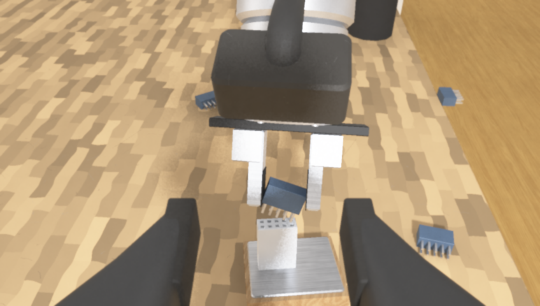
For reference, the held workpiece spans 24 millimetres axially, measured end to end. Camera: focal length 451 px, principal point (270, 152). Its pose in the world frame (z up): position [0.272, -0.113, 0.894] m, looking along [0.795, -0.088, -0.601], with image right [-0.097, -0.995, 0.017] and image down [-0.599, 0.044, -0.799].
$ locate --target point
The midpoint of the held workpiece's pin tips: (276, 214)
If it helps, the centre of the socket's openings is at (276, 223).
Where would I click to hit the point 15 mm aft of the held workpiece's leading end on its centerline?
(283, 197)

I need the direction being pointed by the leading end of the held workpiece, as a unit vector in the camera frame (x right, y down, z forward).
[-0.31, 0.83, 0.46]

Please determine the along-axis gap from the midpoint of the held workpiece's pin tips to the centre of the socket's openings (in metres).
0.006 m

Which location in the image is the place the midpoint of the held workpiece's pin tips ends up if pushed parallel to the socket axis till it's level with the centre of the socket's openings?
(276, 221)

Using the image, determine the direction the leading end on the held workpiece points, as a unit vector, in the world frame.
[-0.10, 0.31, -0.95]

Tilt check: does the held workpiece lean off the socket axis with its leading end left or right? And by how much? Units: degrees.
Left, 18°

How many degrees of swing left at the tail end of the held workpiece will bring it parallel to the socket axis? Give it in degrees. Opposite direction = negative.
18

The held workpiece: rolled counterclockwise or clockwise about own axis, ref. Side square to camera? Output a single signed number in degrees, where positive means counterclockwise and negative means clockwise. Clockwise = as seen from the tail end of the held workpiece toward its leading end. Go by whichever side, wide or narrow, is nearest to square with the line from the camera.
8

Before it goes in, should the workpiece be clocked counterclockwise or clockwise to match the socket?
counterclockwise

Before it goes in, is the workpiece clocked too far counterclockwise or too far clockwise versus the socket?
clockwise

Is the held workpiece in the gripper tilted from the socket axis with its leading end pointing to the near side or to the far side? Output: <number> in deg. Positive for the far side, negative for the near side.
-2

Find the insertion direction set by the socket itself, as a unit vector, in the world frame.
[-0.11, 0.00, -0.99]

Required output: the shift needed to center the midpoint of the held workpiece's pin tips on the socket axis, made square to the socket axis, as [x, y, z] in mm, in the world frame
[-1.9, 0.0, 0.2]

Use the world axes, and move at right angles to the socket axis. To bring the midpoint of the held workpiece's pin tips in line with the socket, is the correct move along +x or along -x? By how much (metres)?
-x, 0.002 m

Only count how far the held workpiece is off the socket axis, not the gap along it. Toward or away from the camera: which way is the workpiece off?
Away from the camera

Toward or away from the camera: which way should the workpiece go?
Toward the camera
